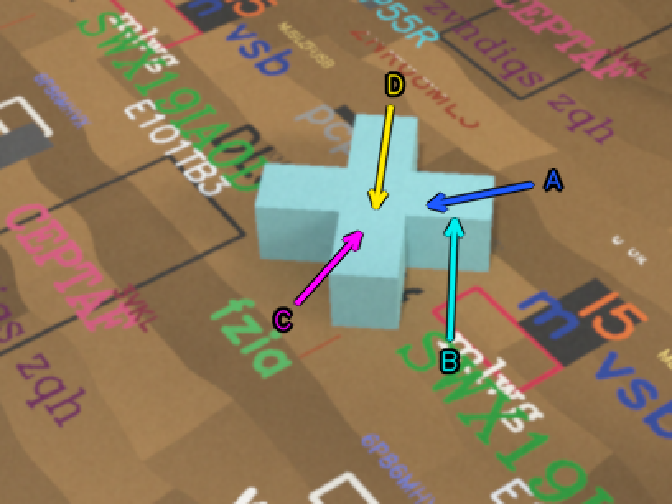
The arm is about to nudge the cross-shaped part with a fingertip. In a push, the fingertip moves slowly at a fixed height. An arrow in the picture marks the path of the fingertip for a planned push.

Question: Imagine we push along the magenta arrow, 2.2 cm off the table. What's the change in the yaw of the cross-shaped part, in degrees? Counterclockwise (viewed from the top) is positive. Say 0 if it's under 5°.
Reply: 18
